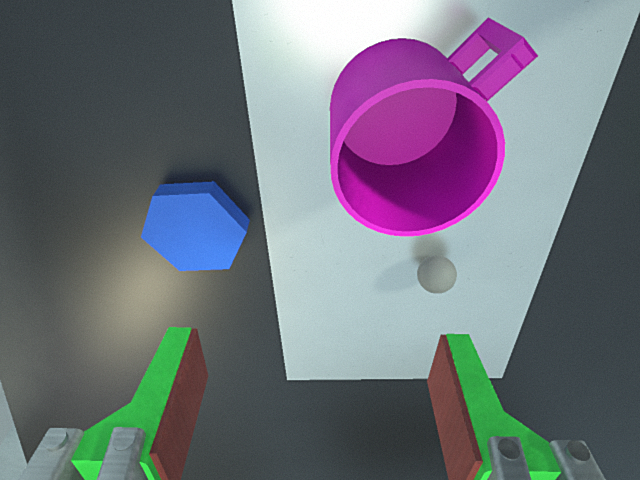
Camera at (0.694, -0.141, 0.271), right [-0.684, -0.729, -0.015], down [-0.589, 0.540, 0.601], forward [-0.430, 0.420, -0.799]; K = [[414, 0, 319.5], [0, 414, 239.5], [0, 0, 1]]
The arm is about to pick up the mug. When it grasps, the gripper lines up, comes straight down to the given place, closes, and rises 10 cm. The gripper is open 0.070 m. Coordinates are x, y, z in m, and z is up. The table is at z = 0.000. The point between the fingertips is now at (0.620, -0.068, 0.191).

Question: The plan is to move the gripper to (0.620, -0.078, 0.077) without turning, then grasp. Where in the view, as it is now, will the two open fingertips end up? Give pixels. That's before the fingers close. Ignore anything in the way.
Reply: (267, 163) and (403, 166)

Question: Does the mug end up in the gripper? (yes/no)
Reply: yes
